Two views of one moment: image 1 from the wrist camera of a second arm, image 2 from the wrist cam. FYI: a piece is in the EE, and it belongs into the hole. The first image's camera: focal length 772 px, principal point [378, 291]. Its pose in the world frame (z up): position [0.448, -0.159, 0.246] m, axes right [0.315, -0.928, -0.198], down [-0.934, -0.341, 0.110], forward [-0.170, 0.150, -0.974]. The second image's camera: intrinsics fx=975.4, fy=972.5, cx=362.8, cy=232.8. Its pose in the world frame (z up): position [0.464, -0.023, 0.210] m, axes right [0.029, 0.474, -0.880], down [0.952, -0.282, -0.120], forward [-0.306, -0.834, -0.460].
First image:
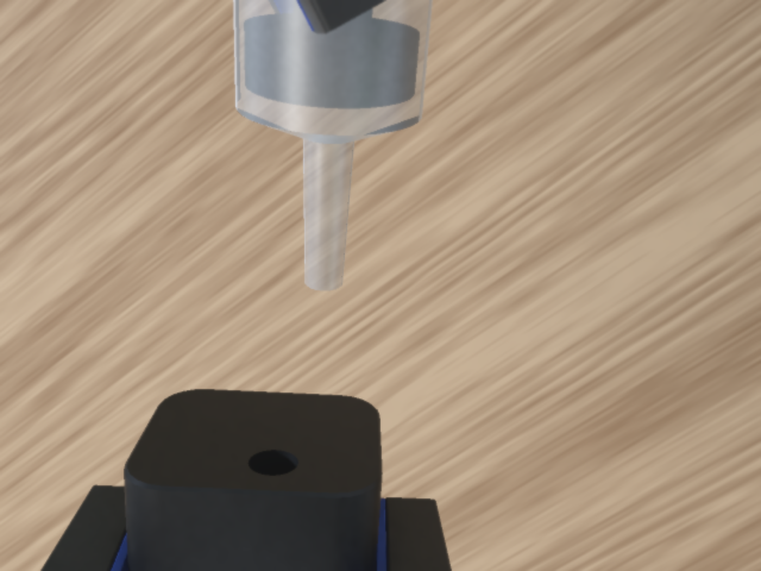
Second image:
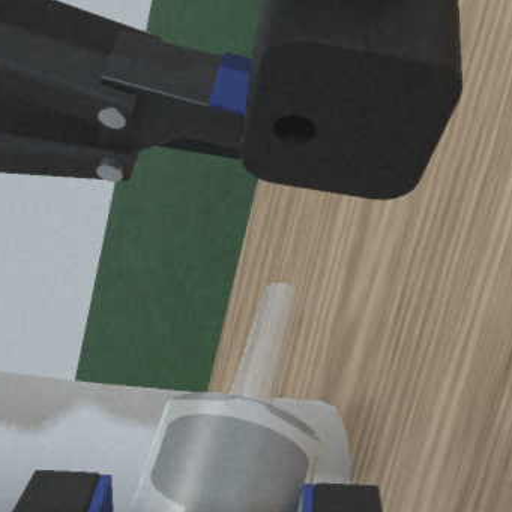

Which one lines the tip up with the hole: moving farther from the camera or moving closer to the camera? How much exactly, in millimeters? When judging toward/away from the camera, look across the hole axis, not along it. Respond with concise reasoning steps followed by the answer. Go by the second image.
The second image: tip at [282, 292], hole at [294, 129]
The first image: tip at [323, 282], hole at [273, 462]
Let g be the gap along the axis, d the offset away from the second image's camera, and s the offset to the right in the second image
s ≈ 0.2 mm
In the second image it looks 21.7 mm out along the axis: 0.77 g + 0.64 d = 21.7
In the first image it looks 5.5 mm across the axis (right is positive): 1.0 d - 0.03 s = 5.5
Solving: g = 23.6 mm, d = 5.5 mm
Answer: 5.5 mm closer
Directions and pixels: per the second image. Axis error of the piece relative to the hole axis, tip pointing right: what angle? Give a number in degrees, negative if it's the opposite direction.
10
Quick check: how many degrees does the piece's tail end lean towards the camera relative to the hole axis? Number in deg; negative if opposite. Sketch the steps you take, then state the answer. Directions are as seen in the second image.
If it were straight, the piece would be seen about 59° from end-on
It's seen about 59° from end-on
Its tail end leans 59 - 59 = 0°
Answer: 0
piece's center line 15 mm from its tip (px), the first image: [328, 159]
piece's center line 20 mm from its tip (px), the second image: [243, 427]
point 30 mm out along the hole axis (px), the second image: [279, 312]
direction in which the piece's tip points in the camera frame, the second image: [0.19, -0.79, 0.58]
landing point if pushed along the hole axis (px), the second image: [293, 153]
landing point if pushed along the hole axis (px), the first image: [316, 460]
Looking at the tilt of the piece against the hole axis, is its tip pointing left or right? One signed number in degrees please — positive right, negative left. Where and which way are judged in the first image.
0
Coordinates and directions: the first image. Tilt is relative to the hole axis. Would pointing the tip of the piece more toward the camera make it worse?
No
